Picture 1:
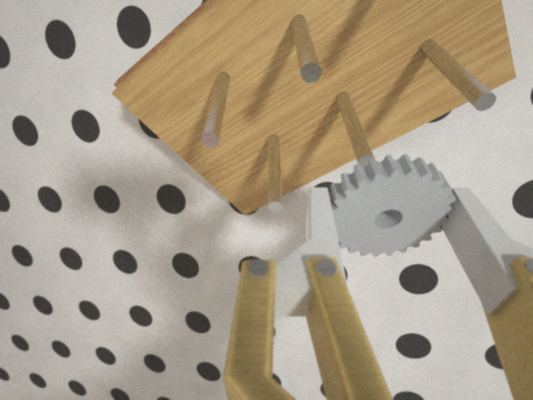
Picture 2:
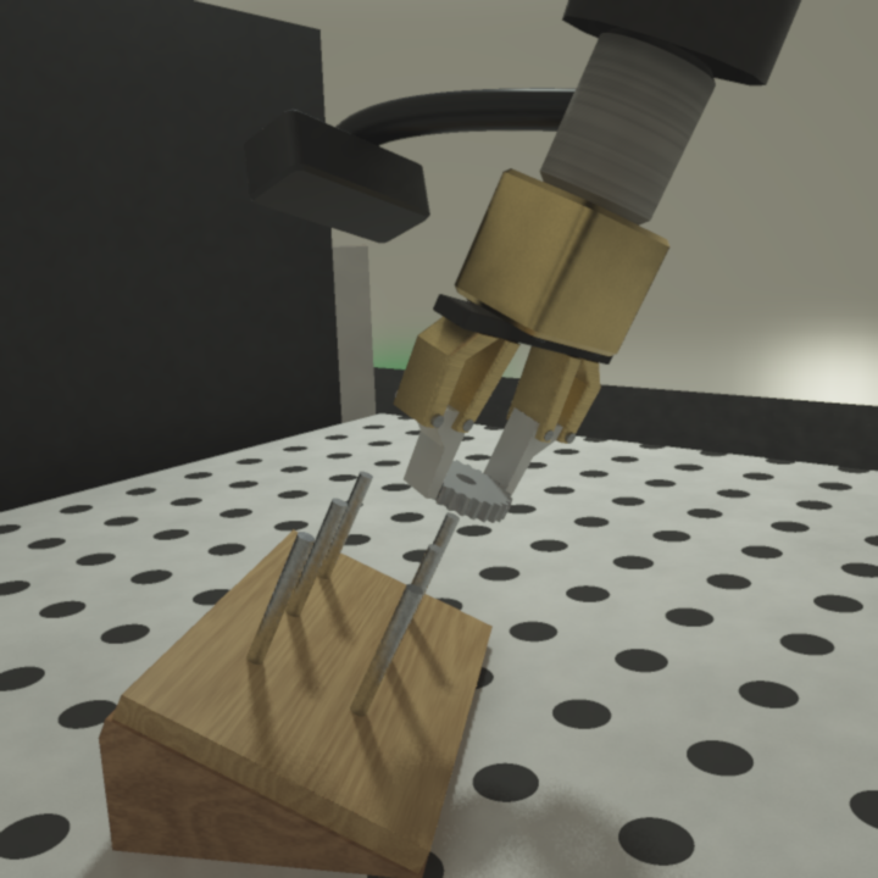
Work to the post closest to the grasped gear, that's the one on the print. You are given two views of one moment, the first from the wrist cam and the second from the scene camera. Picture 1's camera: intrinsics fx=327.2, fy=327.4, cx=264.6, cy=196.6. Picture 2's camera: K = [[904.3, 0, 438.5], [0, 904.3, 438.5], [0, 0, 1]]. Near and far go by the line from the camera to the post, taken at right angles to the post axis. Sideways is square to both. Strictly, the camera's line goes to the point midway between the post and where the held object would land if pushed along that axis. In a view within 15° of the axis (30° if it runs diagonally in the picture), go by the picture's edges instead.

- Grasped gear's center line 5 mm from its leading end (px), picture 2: (463, 484)
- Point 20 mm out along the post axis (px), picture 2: (457, 502)
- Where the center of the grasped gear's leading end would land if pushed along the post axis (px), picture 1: (366, 159)
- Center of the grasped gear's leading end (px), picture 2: (458, 496)
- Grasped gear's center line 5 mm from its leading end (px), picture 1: (386, 213)
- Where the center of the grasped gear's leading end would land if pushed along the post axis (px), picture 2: (434, 547)
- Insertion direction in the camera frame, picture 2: [-0.39, 0.88, 0.27]
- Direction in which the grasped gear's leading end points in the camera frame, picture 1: [0.00, -0.69, 0.73]
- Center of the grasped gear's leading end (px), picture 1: (382, 202)

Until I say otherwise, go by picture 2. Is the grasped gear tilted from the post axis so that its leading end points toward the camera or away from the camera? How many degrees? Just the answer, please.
0°

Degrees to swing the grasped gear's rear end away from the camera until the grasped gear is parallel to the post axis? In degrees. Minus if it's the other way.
0
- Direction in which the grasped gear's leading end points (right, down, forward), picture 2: [-0.39, 0.88, 0.27]
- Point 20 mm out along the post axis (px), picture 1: (380, 199)
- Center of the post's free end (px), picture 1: (366, 161)
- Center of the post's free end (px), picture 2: (436, 548)
